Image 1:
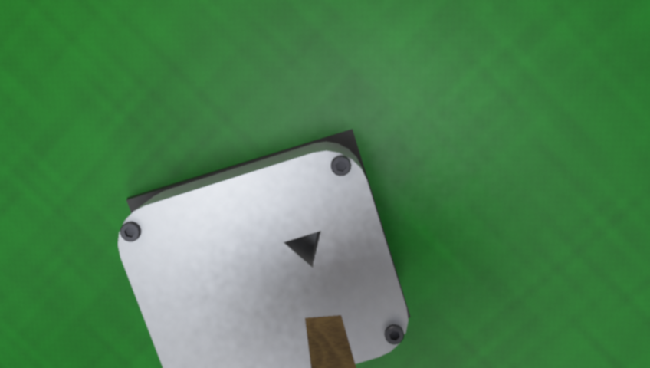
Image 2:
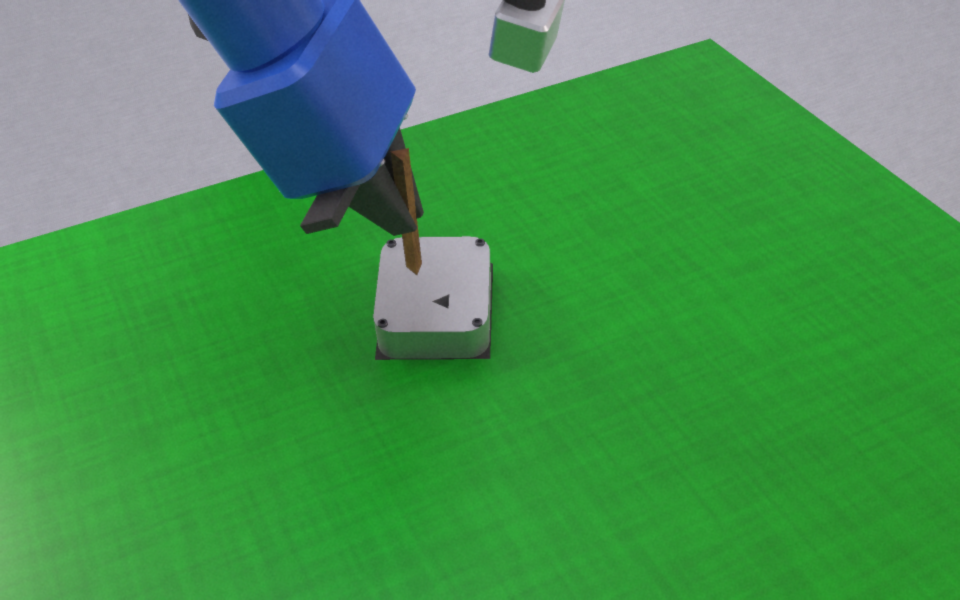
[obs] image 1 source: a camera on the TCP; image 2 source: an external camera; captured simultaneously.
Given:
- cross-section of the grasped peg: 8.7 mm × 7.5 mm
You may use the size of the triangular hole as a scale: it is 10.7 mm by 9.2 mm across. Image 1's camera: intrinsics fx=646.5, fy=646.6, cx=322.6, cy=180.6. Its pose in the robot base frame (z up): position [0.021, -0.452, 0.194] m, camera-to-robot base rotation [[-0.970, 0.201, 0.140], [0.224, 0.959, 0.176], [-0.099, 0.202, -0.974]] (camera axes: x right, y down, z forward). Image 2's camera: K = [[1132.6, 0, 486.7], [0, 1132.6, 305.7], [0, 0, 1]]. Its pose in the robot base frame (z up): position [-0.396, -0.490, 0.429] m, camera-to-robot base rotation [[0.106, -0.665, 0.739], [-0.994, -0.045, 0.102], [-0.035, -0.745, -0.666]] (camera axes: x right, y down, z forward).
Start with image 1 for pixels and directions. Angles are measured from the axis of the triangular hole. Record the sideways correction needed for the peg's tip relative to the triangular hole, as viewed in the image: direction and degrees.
Right, 4°
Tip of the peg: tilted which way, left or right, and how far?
4° to the left
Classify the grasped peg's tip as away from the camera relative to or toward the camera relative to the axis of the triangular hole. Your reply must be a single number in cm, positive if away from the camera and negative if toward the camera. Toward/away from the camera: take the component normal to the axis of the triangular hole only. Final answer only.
1.18
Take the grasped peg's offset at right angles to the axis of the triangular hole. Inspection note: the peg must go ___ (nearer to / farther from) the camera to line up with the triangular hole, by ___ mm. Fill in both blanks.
Nearer to, 11.8 mm
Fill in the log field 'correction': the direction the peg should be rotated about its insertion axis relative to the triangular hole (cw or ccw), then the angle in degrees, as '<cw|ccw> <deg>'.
ccw 15
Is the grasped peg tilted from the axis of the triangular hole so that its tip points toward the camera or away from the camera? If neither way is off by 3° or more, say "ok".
ok
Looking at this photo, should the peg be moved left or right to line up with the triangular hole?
It should be moved left.
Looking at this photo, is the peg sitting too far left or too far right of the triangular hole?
It's sitting too far right.
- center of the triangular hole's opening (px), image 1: [305, 247]
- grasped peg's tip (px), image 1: [323, 326]
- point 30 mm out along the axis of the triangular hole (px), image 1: [302, 282]
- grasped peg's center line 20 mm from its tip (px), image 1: [330, 361]
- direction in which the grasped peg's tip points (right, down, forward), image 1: [-0.07, -0.14, 0.99]
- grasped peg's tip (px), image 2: [415, 268]
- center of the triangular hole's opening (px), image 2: [443, 301]
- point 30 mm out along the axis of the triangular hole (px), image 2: [439, 262]
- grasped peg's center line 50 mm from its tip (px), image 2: [406, 203]
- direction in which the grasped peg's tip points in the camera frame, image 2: [0.03, 0.61, 0.79]
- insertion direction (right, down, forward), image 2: [0.04, 0.67, 0.74]
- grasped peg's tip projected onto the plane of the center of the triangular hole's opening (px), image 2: [419, 302]
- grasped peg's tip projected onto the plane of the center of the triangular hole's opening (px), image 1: [323, 289]
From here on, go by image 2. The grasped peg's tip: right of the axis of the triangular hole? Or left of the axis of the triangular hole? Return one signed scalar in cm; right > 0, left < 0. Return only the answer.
-1.30
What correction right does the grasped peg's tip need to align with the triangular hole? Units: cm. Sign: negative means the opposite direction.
1.30
